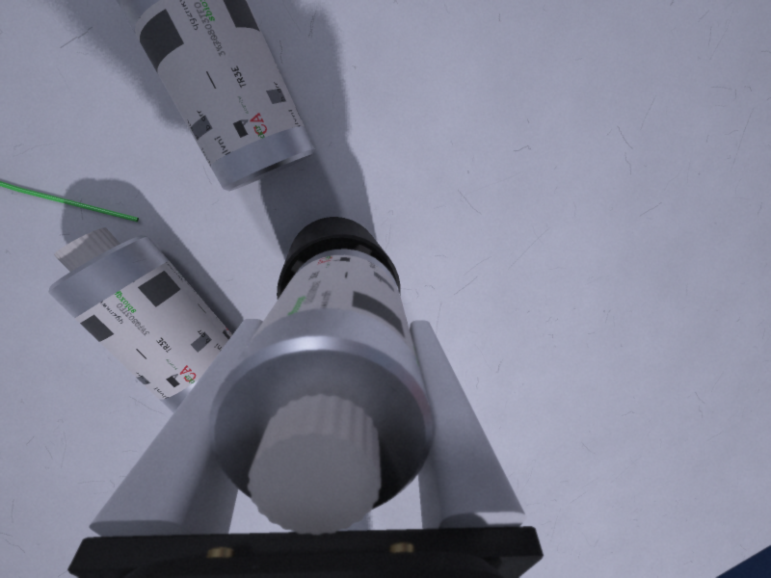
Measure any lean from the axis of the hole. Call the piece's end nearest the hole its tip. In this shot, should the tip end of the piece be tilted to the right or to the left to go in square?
It should be tilted to the left.

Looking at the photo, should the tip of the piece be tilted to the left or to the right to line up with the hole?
To the left.

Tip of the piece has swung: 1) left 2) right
2

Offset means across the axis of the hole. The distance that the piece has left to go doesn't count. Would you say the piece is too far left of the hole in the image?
No
